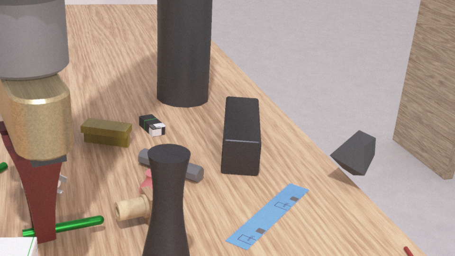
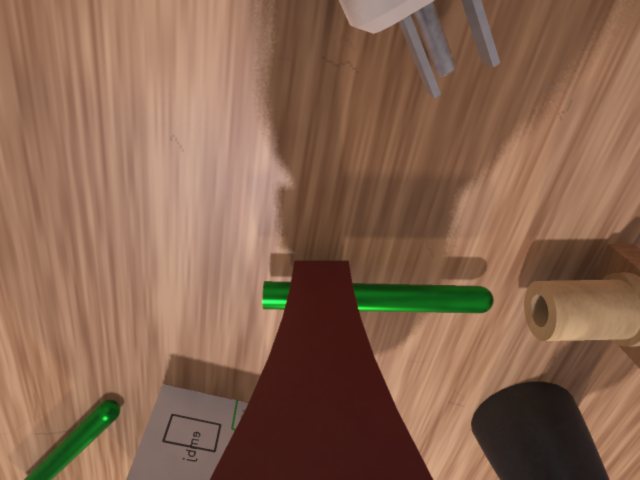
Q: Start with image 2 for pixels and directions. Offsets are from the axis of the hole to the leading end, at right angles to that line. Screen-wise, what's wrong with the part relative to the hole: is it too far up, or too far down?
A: It's too far up on the screen.
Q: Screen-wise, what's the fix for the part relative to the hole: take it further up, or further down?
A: Take it further down on the screen.
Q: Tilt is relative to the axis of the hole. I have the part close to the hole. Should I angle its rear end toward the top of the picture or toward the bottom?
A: Bottom
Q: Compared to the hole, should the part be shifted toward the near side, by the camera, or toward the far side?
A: Toward the near side, 4 mm.
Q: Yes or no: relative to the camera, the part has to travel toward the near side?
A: Yes
